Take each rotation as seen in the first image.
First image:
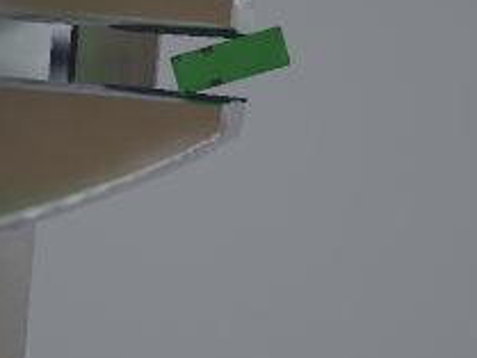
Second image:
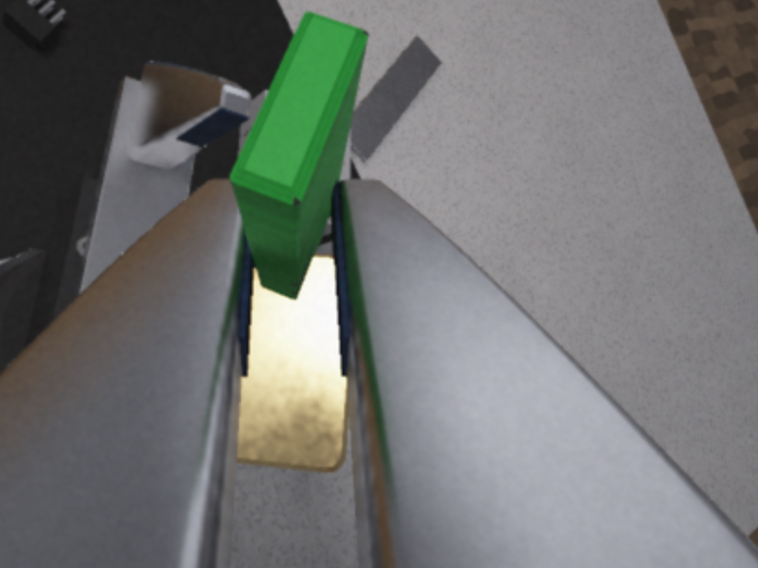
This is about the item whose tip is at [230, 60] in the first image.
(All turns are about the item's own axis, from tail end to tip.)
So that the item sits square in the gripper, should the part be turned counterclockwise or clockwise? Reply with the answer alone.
Clockwise
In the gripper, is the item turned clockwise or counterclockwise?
Counterclockwise
